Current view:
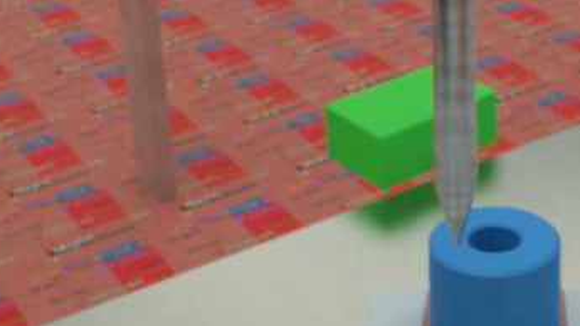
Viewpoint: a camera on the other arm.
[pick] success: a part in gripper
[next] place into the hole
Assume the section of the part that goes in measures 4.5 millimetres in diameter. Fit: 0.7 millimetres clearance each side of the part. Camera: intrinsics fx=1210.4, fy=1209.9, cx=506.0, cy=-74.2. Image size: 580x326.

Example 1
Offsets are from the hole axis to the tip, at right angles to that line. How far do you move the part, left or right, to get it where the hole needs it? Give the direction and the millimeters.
4.1 mm right
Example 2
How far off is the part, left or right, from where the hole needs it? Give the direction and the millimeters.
4.1 mm left
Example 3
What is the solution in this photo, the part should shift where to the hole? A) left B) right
B
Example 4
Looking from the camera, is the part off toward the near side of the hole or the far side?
Near side
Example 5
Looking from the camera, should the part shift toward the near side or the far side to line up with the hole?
Far side
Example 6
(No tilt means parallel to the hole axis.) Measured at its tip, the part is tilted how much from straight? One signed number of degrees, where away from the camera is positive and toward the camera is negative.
-2°
